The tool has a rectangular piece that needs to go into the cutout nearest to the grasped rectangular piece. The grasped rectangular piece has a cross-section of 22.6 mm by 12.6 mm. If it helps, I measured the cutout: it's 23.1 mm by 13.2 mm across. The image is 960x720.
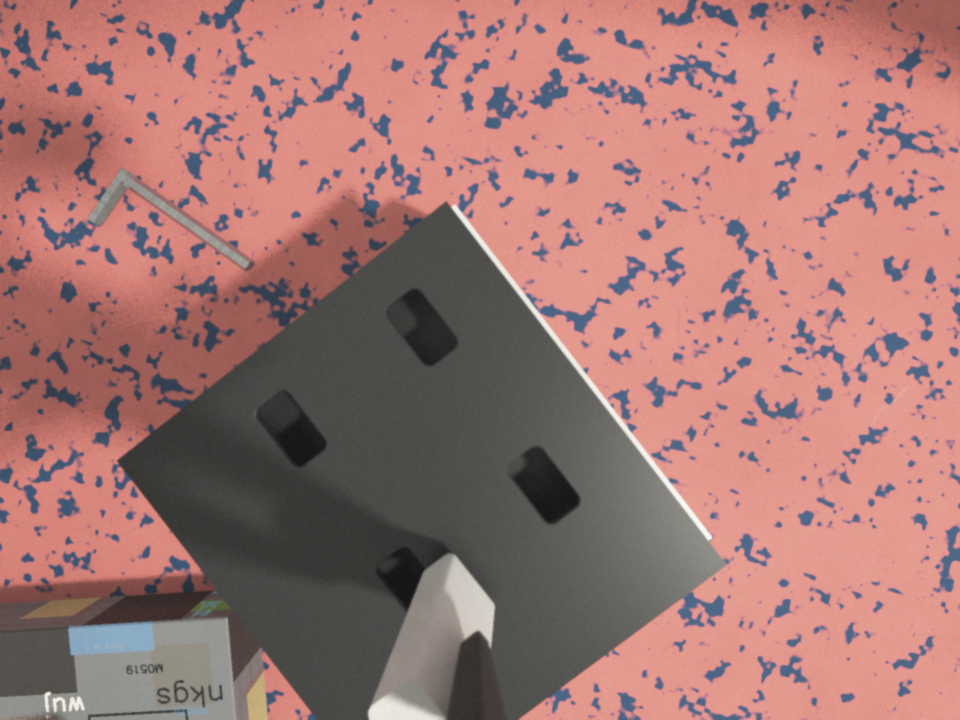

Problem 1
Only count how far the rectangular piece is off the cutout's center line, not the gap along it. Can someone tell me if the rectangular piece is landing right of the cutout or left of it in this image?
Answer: It's landing right of it.

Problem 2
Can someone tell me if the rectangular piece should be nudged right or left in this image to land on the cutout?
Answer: It should be nudged left.

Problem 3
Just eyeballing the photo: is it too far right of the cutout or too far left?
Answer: It's too far right.

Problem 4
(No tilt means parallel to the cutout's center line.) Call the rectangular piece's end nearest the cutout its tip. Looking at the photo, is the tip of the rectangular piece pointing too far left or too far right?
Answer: It's pointing too far right.

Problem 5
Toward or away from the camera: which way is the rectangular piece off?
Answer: Toward the camera

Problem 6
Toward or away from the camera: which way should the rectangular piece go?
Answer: Away from the camera

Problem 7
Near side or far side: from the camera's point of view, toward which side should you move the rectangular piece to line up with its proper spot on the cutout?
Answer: Far side

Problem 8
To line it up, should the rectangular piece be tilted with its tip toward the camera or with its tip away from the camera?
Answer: Tilt it 3° with its tip away from the camera.

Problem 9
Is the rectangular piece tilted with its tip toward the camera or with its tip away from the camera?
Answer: It's tilted 3° with its tip toward the camera.

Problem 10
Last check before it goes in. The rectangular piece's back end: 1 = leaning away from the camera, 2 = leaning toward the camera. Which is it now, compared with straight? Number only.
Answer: 1
